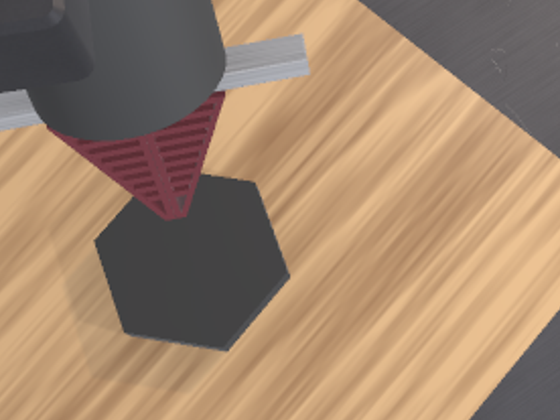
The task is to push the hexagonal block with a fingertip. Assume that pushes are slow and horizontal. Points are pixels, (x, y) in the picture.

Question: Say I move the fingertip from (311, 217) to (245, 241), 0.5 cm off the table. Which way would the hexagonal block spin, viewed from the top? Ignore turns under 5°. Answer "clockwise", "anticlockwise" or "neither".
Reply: neither
